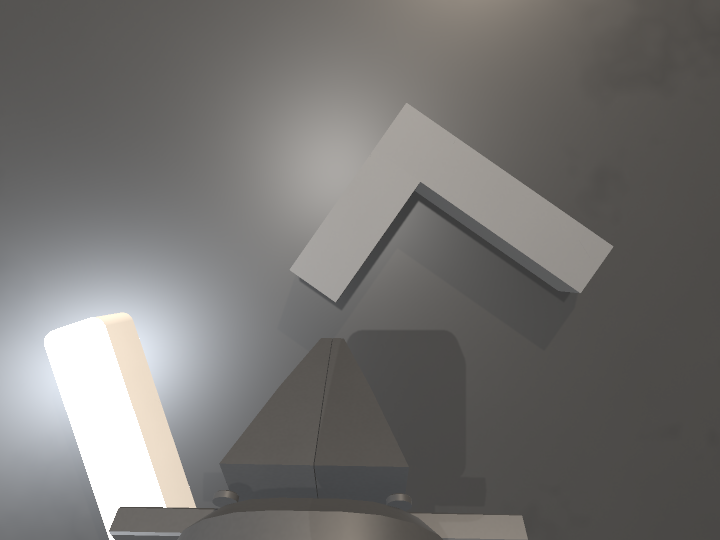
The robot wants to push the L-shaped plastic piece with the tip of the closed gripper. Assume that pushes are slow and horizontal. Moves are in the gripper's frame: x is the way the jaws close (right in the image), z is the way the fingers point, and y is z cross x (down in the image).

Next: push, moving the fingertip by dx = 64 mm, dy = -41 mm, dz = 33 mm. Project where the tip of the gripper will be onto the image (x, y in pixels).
(538, 189)

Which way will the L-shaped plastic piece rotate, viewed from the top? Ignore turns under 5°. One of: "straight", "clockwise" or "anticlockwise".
anticlockwise

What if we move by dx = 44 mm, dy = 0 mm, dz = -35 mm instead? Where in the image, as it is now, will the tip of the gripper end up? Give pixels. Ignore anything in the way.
(497, 463)

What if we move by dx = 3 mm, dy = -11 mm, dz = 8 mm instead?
(343, 313)

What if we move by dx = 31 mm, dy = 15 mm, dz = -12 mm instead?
(431, 415)

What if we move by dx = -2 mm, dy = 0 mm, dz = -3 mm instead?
(328, 360)
